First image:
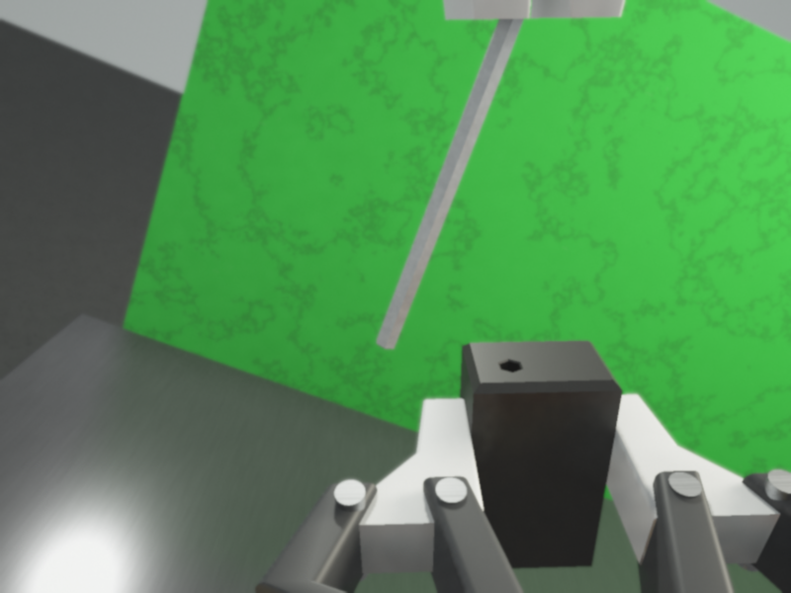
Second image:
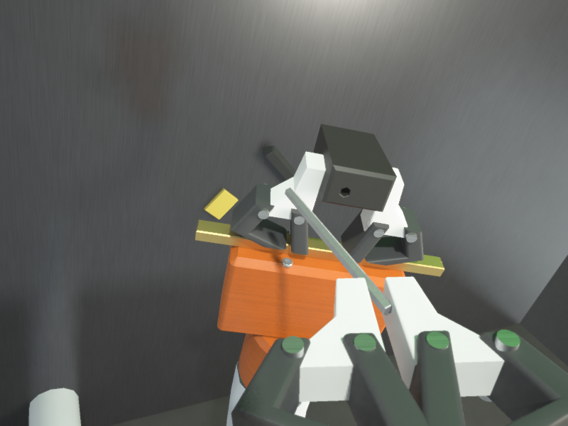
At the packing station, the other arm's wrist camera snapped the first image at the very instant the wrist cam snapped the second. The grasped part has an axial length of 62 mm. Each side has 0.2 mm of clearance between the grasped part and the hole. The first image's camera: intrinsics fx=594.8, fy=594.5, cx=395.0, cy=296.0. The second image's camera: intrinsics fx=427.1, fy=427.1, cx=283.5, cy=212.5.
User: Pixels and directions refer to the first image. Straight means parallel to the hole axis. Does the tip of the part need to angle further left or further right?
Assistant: Further right
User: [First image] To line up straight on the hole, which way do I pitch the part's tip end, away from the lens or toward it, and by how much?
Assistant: Away from the lens, 6°
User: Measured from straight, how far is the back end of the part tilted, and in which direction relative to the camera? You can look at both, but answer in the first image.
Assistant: 6°, away from the camera
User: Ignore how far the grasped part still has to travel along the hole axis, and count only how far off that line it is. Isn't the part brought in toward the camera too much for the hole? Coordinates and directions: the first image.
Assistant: Yes
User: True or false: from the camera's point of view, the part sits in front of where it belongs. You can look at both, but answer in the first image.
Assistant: True
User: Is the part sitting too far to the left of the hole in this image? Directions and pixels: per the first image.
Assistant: Yes
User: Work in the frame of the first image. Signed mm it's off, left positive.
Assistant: 21.6 mm
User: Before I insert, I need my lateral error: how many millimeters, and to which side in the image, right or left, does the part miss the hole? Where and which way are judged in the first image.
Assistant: 21.6 mm, left
